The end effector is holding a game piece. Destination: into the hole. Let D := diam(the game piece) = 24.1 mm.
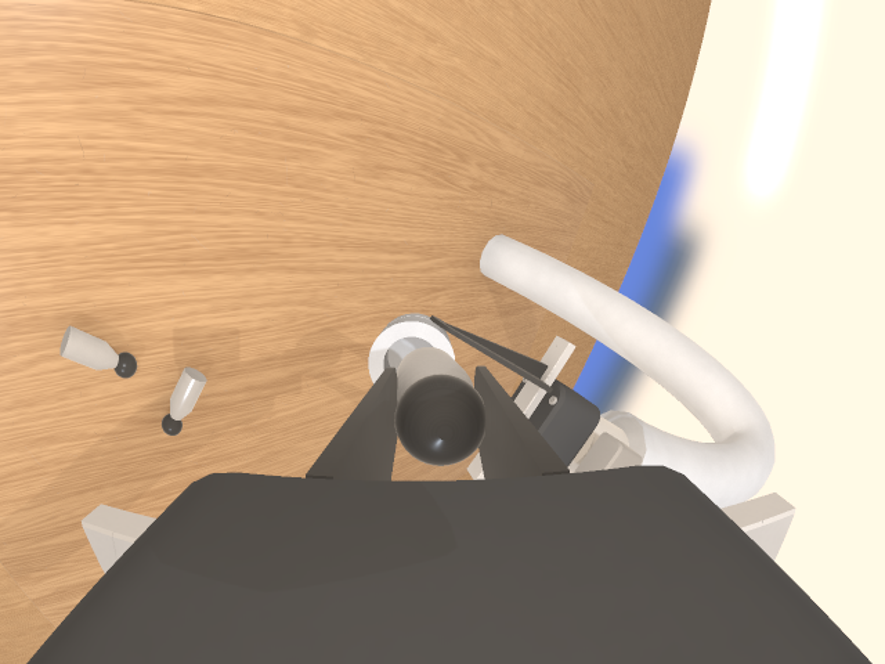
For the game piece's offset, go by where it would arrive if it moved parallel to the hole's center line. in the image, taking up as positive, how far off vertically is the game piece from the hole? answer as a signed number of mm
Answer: +1.4 mm
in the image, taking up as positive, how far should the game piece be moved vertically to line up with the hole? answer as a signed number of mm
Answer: -1.4 mm
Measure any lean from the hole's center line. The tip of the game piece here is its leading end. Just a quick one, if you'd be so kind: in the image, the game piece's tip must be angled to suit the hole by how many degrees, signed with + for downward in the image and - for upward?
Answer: -5°
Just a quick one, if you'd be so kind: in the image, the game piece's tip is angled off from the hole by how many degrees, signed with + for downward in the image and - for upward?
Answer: +5°
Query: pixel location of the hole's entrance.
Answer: (411, 364)
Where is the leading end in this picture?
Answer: (428, 378)
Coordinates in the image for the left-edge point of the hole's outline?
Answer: (383, 364)
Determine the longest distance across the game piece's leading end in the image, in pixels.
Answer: 61
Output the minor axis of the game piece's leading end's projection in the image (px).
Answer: 60
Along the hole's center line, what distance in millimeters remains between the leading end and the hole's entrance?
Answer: Hard to tell when looking along the axis: probably 16 to 35 mm. A look from the side would help.
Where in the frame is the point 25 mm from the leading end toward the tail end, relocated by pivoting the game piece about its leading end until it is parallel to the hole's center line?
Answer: (428, 399)
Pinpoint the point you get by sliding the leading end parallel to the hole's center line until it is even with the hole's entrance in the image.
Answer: (427, 361)
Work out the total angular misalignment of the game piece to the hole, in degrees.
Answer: 6
